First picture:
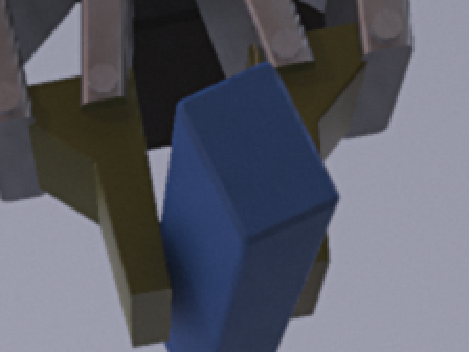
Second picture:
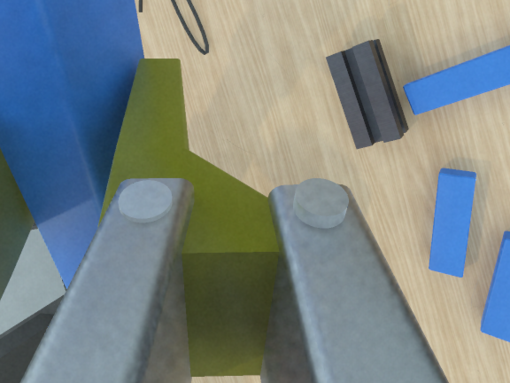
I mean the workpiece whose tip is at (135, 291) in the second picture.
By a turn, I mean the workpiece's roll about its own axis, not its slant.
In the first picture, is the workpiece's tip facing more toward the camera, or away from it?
Toward
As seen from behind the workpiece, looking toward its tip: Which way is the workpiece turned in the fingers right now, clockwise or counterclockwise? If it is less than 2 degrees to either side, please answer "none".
Clockwise
